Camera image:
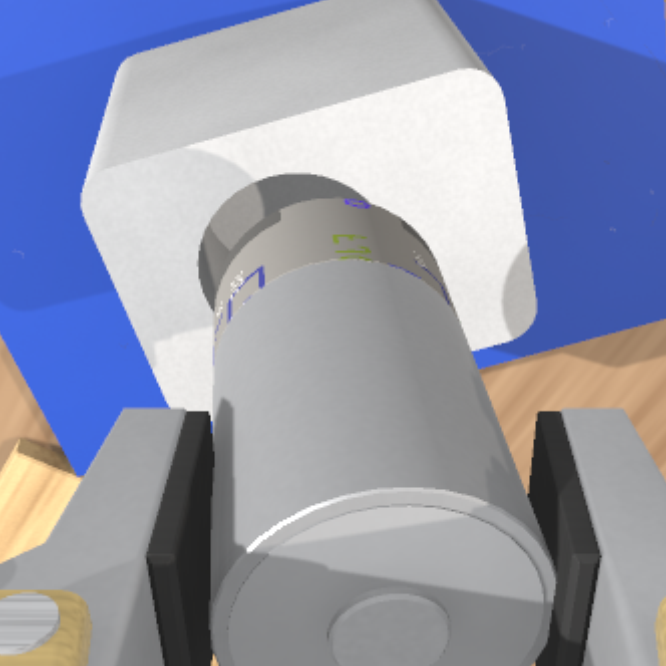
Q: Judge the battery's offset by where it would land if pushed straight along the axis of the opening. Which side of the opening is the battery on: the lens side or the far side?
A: the lens side
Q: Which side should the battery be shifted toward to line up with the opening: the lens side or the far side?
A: the far side
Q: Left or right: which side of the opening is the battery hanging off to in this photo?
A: right
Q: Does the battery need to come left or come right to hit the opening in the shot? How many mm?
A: Left, 3 mm
